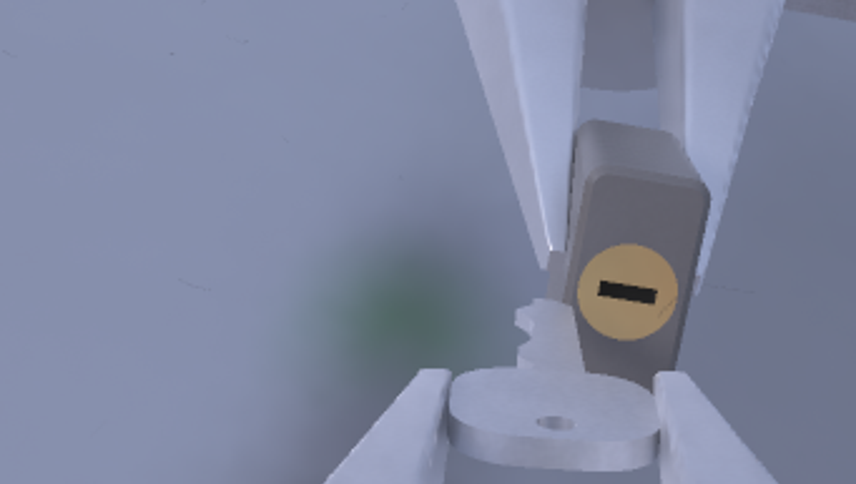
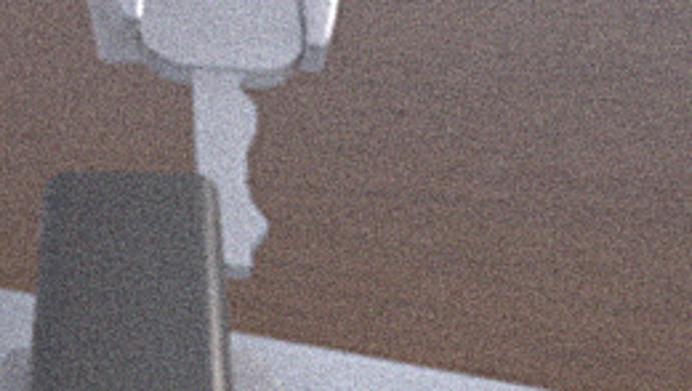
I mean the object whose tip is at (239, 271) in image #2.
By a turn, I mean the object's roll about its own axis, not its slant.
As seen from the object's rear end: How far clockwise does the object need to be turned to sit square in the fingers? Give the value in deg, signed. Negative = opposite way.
-4
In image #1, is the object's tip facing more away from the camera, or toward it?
Away
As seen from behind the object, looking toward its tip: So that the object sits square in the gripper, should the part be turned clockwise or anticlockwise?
Anticlockwise
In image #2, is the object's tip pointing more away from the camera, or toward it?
Toward
